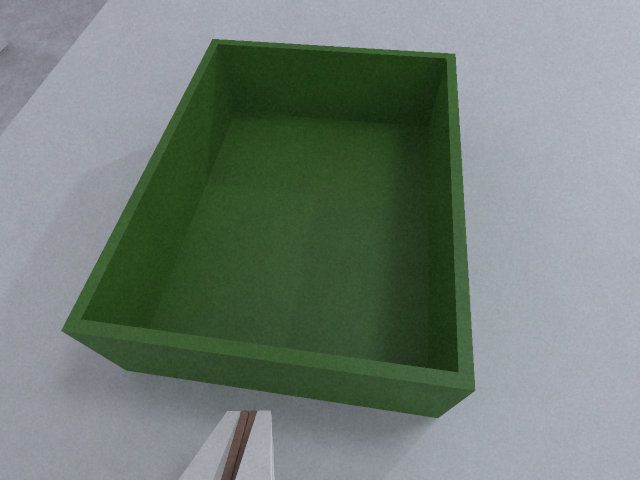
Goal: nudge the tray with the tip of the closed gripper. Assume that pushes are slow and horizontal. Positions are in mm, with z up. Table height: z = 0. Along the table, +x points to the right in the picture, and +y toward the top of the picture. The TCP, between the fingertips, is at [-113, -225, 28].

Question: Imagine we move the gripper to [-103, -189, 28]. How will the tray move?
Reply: It slides along with almost no turn.
